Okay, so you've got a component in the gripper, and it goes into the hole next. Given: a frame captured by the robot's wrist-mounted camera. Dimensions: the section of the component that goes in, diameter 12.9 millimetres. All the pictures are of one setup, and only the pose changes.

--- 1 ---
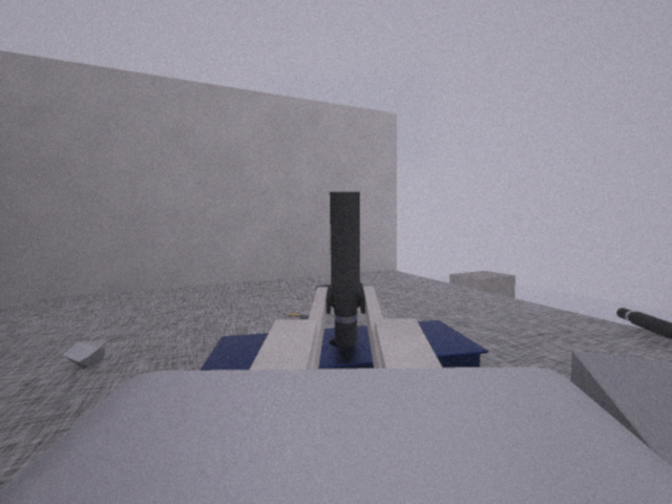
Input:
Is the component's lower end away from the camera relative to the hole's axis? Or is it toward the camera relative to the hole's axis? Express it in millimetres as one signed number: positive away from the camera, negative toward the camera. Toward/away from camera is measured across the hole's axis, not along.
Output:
-2.1

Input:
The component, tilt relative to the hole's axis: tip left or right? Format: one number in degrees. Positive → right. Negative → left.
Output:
-0.4

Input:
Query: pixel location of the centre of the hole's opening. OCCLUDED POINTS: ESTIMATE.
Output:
[341, 341]

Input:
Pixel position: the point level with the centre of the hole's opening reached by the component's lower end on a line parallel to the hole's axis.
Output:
[346, 342]

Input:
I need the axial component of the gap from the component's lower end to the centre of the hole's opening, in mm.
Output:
0.9 mm

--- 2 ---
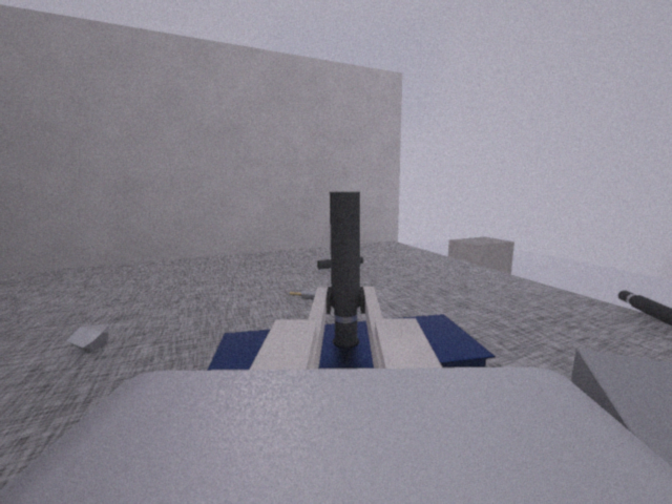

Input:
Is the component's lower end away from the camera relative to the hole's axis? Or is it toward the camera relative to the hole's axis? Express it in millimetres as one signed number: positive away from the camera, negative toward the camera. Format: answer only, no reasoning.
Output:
0.0

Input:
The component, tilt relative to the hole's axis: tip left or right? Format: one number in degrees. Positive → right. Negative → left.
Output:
0.0

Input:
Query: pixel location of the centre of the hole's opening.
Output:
[345, 341]

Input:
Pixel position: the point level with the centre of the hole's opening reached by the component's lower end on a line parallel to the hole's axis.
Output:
[345, 341]

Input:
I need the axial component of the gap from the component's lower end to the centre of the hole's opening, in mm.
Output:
0.1 mm

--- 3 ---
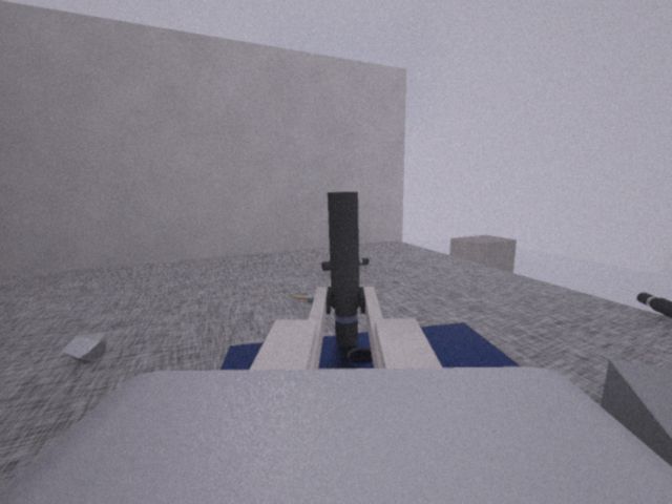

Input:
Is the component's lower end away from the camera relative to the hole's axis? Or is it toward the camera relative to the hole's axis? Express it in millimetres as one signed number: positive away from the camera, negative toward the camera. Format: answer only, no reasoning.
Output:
+14.1

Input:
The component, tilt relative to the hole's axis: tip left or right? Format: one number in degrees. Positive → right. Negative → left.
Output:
+0.8

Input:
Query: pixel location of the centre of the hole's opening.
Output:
[362, 355]

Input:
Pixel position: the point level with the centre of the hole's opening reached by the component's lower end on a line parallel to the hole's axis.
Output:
[346, 341]

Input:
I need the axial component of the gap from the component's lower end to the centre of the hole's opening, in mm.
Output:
0.3 mm

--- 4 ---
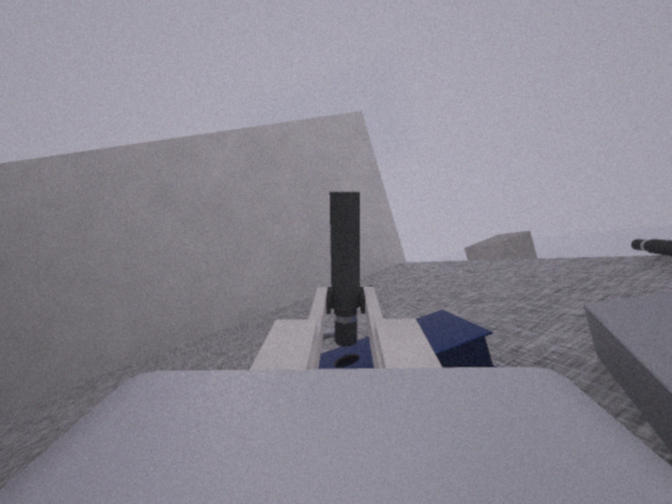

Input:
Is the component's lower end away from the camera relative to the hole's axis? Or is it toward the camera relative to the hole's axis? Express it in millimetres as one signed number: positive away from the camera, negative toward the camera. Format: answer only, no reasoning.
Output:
+0.6

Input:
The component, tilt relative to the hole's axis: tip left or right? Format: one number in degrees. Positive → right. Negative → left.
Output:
-15.4

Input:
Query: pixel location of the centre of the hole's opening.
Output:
[346, 360]

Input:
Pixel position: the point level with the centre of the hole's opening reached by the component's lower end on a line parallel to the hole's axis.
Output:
[351, 358]

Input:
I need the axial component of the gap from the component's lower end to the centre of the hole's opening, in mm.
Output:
10.3 mm
